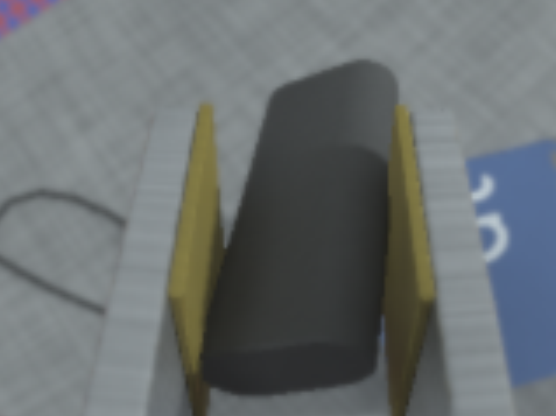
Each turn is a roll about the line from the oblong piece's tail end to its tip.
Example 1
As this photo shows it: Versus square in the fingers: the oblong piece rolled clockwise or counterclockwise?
Counterclockwise
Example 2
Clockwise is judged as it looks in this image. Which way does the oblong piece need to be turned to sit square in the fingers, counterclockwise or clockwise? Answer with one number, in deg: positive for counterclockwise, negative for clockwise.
-29
